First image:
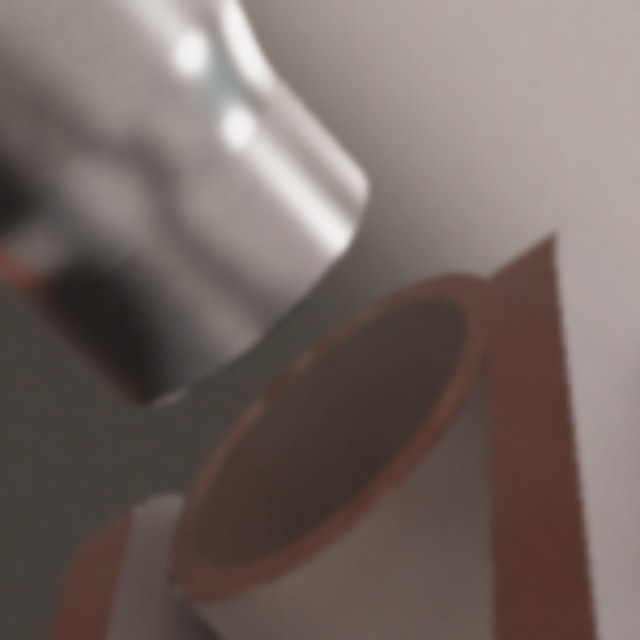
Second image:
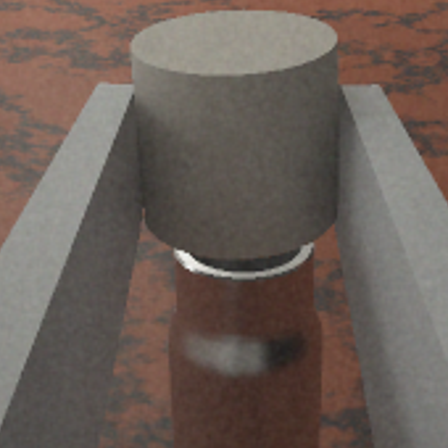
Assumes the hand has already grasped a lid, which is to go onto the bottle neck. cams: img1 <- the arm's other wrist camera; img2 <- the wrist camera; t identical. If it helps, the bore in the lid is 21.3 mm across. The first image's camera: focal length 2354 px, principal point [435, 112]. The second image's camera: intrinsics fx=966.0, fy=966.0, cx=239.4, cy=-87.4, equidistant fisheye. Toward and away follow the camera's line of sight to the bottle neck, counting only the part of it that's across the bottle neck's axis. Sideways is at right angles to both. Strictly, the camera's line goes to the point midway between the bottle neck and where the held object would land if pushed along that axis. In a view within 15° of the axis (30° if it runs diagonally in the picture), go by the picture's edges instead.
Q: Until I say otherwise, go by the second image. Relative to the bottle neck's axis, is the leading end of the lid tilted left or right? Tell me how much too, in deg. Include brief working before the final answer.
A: Leading end at [241, 211]
20 mm back along its center line: [235, 71]
If it were straight, that would be at [239, 69]
The difference has a component of 4.6 px left
At about 7.92 px/mm, that's 4.6 / 7.92 = 0.6 mm
Its tail end leans asin(0.6 / 20) = 2° that way, so its leading end points right
Answer: right, 2 degrees
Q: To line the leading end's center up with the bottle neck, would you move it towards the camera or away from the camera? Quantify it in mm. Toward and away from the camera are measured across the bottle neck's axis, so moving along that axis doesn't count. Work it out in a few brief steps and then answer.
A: The second image: leading end at [241, 211], bottle neck at [244, 244]
The first image: leading end at [328, 427], bottle neck at [240, 285]
Let g be the gap along the axis, d the offset away from the second image's camera, and s the offset to the right in the second image
s ≈ -0.4 mm
In the second image it looks 4.5 mm out along the axis: 0.88 g + 0.48 d = 4.5
In the first image it looks 9.7 mm out along the axis: 0.94 g - 0.31 d - 0.12 s = 9.7
Solving: g = 8.3 mm, d = -5.9 mm
Answer: away, 5.9 mm
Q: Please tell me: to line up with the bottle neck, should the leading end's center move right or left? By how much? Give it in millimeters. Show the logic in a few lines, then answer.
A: Leading end at [241, 211], bottle neck at [244, 244]
Gap along the axis ≈ 8.3 mm
Pushed straight on, it lands at [242, 264]
Its miss has a component of 2.7 px left
Scale that way ≈ 7.21 px/mm
Offset = 2.7 / 7.21 = 0.4 mm
Answer: right, 0.4 mm
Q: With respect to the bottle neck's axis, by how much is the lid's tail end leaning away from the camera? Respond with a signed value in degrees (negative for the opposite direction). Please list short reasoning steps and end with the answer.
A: If it were straight, the lid would be seen about 64° from end-on
It's seen about 62° from end-on
Its tail end leans 64 - 62 = 2° towards the camera, so its leading end points away from the camera
Answer: -2
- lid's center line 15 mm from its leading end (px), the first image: [488, 593]
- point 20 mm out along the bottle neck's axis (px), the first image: [443, 504]
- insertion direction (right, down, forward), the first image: [-0.61, -0.72, -0.33]
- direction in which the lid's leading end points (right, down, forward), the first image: [-0.64, -0.71, -0.30]
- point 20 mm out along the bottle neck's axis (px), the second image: [243, 114]
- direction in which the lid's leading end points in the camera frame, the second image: [0.04, 0.98, 0.18]
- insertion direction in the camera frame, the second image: [0.01, 0.99, 0.15]
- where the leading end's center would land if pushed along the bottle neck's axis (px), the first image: [238, 331]
